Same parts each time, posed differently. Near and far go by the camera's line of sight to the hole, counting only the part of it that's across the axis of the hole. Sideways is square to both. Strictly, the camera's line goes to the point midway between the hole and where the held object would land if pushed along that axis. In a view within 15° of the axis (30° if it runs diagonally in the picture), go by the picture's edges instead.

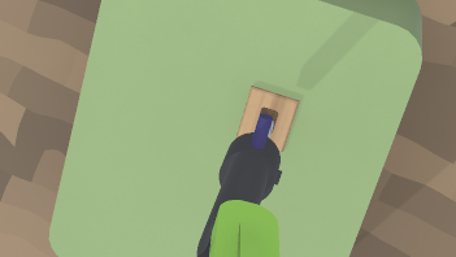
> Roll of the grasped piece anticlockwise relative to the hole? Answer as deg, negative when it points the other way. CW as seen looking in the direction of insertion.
0

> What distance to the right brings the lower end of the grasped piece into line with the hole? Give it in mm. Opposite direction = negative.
0.0
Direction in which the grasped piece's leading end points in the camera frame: [0.15, -0.40, 0.90]

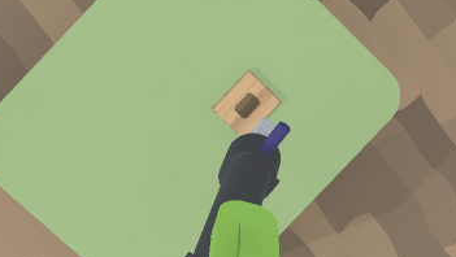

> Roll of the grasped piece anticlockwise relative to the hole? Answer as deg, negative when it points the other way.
+9

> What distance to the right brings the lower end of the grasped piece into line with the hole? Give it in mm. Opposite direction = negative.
-1.5
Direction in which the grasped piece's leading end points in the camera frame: [0.15, -0.40, 0.90]

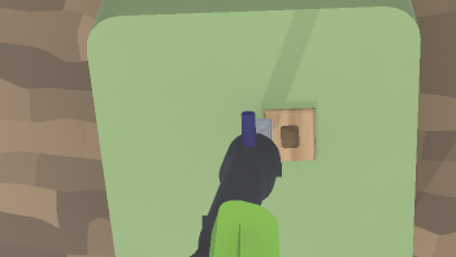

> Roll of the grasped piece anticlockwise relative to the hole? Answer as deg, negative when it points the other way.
-1

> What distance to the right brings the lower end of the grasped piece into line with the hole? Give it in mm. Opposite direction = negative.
+5.8
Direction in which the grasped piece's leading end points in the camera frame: [0.15, -0.40, 0.90]

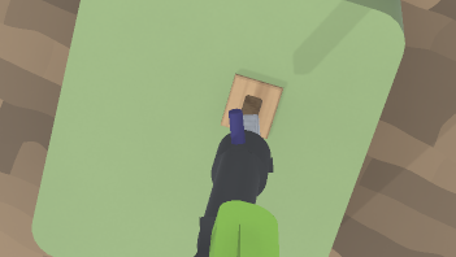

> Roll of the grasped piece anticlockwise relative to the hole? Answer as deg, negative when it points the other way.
+21

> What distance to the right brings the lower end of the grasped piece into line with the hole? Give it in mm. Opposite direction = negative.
-1.0
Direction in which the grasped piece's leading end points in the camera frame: [0.10, -0.42, 0.90]

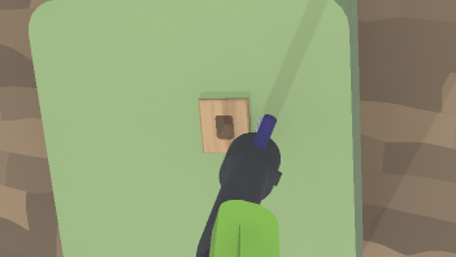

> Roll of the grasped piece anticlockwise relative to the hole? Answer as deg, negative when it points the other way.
-24

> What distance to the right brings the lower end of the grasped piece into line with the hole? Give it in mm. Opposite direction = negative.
-8.2
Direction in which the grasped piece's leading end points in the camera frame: [0.15, -0.40, 0.90]

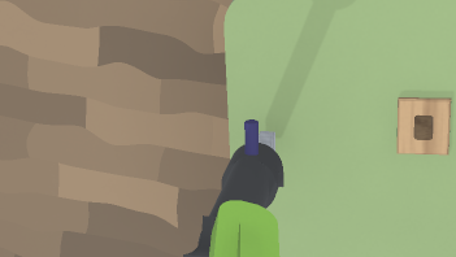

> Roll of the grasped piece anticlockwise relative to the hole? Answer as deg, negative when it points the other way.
-1

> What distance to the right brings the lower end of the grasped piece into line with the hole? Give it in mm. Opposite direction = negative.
+33.1
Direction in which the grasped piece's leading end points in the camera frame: [0.16, -0.35, 0.92]

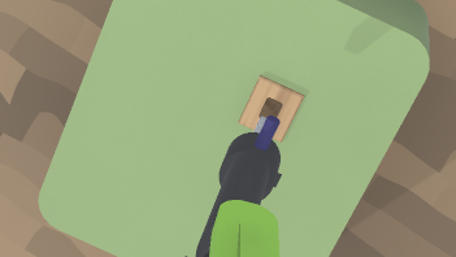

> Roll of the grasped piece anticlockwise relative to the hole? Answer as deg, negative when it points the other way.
0

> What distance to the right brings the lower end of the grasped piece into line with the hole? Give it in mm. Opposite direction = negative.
+0.1
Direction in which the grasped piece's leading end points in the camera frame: [0.15, -0.40, 0.90]
